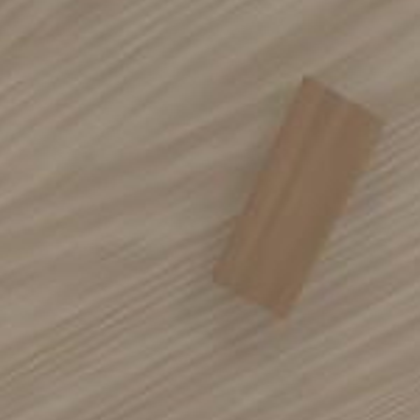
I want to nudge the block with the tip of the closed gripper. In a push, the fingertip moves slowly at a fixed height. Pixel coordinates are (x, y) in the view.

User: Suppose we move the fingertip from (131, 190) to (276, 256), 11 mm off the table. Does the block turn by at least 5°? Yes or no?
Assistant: Yes
